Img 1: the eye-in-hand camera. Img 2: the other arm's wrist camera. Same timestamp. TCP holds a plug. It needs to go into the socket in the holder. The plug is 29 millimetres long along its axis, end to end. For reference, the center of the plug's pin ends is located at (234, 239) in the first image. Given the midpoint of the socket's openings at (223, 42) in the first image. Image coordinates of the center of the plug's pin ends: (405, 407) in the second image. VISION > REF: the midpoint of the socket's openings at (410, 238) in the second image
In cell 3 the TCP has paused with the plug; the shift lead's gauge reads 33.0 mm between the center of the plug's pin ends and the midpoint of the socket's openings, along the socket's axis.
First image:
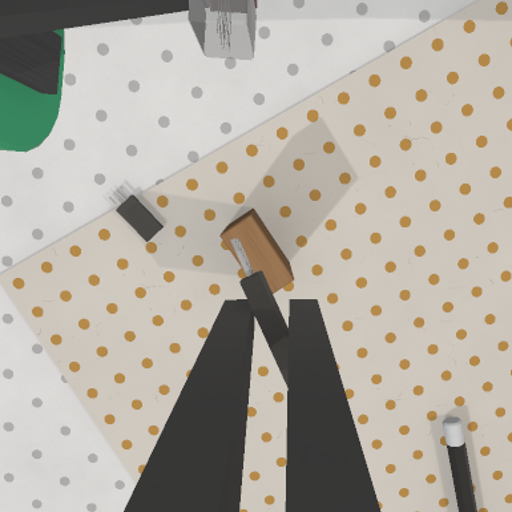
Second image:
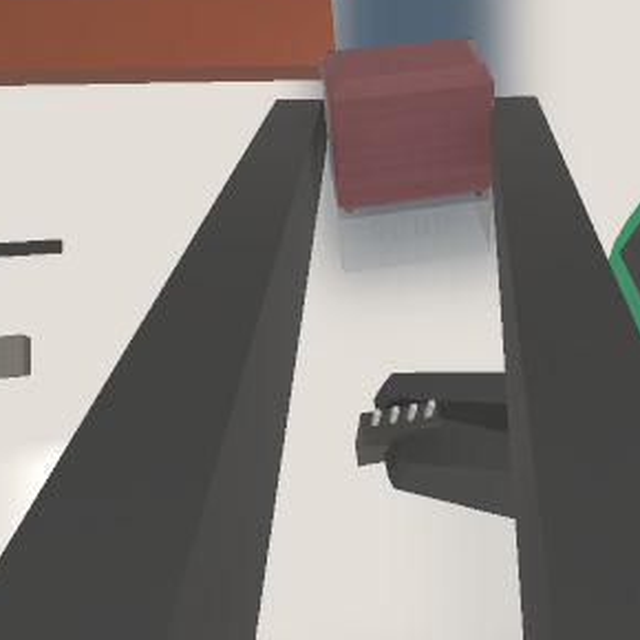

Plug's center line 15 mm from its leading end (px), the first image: (270, 317)
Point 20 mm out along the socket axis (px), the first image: (216, 162)
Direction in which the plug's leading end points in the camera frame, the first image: [-0.41, -0.91, -0.08]
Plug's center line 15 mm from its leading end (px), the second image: (396, 431)
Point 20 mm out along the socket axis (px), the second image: (414, 361)
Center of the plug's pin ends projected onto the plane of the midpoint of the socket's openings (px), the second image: (397, 218)
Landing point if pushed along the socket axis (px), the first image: (247, 45)

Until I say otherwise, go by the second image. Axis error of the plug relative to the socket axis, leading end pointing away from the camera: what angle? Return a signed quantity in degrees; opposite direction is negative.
-28

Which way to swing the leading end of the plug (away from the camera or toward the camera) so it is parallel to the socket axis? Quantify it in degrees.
Away, 28 degrees

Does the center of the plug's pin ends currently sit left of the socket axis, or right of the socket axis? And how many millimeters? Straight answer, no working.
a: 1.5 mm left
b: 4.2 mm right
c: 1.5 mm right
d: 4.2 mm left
a

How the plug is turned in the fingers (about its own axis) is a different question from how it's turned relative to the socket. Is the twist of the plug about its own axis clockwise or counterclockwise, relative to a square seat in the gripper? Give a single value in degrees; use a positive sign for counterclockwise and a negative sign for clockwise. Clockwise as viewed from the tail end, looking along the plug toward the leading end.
0

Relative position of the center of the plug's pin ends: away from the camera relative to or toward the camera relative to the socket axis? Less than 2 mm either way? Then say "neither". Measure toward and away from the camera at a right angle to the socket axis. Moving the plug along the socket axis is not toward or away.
Away

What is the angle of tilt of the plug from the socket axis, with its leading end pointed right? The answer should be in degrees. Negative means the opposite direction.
5

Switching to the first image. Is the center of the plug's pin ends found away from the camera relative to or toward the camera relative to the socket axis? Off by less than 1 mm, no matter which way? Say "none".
none
